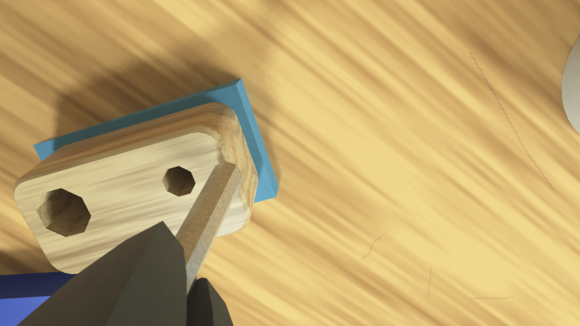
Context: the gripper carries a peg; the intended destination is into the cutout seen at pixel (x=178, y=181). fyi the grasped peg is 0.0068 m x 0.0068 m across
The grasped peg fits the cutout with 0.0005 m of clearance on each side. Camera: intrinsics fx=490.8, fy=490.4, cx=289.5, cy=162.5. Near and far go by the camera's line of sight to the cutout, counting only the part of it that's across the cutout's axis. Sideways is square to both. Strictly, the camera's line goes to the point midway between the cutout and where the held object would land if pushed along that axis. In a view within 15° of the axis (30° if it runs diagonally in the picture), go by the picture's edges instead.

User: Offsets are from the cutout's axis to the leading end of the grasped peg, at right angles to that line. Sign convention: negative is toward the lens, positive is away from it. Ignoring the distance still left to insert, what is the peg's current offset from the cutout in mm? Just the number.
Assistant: -9
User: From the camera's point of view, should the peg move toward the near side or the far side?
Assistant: Toward the far side.
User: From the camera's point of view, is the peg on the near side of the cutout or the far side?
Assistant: The near side.
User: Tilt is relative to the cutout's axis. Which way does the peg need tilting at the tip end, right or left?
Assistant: Left
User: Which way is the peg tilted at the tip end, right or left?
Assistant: Right
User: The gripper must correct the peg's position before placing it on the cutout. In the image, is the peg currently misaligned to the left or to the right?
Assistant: To the right
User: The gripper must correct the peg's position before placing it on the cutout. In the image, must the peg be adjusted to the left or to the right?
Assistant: To the left
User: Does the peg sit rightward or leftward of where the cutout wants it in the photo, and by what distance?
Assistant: Rightward, 10 mm
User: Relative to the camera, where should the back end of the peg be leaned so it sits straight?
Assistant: Toward the camera
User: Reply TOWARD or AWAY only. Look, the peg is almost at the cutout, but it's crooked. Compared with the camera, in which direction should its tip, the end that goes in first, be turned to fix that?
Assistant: AWAY
